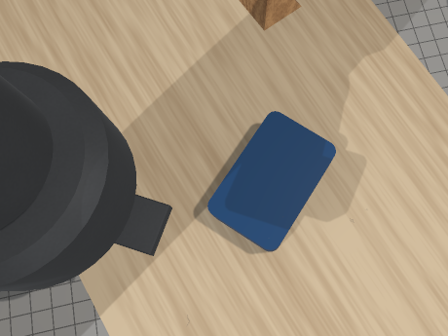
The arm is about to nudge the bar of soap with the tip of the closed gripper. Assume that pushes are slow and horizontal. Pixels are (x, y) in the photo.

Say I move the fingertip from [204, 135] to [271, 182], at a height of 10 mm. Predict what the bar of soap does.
It slides along with almost no turn.
